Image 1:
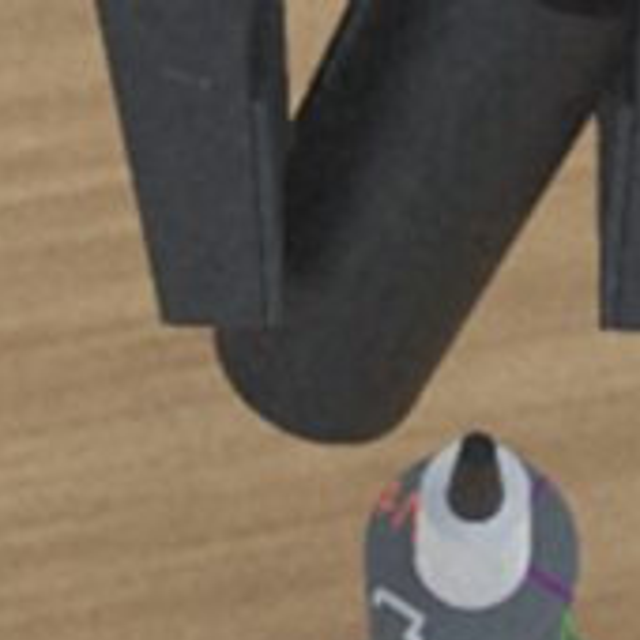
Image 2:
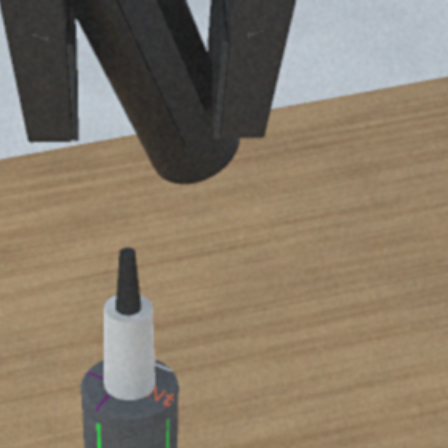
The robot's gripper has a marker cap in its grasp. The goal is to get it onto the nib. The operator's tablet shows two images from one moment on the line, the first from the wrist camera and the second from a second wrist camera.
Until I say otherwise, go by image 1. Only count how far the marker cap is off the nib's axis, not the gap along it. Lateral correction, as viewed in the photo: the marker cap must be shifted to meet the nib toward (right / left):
Right
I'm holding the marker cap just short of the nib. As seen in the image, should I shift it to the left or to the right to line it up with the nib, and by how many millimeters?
To the right, 9.8 mm
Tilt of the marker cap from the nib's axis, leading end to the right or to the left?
left
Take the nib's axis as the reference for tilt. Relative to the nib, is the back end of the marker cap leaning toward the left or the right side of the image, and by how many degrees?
Toward the right side, 21 degrees
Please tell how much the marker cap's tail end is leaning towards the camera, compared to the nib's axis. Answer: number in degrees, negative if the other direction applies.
-17
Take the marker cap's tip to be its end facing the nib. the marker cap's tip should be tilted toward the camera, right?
no
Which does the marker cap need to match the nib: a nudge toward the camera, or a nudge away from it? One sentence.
It needs a nudge toward the camera.
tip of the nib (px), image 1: (477, 449)
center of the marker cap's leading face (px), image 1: (317, 353)
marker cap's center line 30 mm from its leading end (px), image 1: (500, 17)
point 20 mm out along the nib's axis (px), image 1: (483, 349)
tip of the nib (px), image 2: (127, 252)
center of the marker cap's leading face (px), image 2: (195, 147)
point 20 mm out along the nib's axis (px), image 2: (125, 132)
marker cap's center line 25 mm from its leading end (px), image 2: (135, 17)
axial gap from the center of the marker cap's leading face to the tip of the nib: 17.6 mm
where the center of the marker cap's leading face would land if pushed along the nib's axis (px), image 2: (193, 252)
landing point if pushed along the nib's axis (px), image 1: (327, 441)
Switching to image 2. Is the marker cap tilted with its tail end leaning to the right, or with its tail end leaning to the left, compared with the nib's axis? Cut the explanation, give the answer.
left
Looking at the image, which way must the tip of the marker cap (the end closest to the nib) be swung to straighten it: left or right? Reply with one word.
left
